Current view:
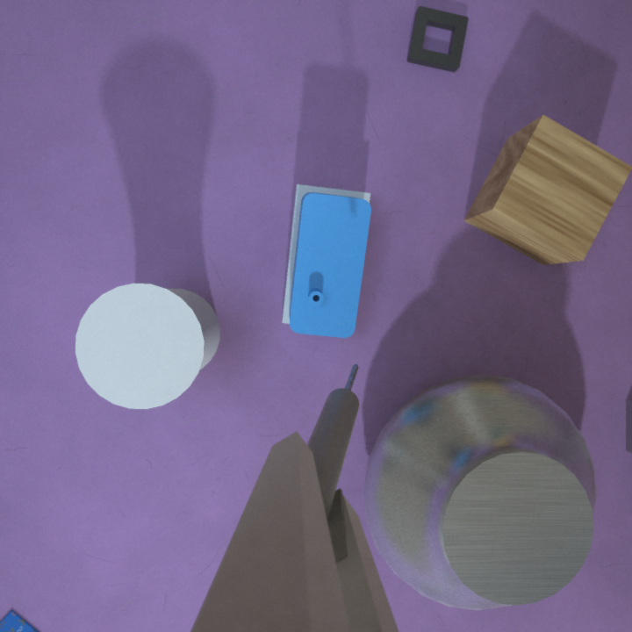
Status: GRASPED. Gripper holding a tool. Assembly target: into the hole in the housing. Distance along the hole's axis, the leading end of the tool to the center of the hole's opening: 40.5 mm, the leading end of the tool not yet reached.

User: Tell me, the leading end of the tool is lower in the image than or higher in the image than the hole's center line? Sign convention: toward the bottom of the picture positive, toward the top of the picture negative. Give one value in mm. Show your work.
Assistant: Tip at [356, 364], hole at [316, 298]
Gap along the axis ≈ 40.5 mm
Pushed straight in, it lands at [345, 335]
Its miss has a component of 37.4 px toward the bottom of the picture
Scale that way ≈ 2.26 px/mm
Offset = 37.4 / 2.26 = 16.5 mm
So: 16.5
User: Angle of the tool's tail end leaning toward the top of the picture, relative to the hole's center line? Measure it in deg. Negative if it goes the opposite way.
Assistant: -1
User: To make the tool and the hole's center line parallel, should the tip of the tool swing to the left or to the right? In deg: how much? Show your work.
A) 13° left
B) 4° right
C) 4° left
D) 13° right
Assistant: Tip at [356, 364]
50 mm back along its center line: [336, 421]
If it were straight, that would be at [377, 419]
The difference has a component of 41.0 px to the left
At about 3.53 px/mm, that's 41.0 / 3.53 = 11.6 mm
Its tail end leans asin(11.6 / 50) = 13° that way, so its tip points to the right
So: A
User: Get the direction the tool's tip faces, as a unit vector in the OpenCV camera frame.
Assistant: [0.18, -0.24, 0.95]
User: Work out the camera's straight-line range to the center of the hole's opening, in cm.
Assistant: 24.5 cm
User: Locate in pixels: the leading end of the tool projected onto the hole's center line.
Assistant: [322, 320]
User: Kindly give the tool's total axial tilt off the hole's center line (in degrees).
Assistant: 13°
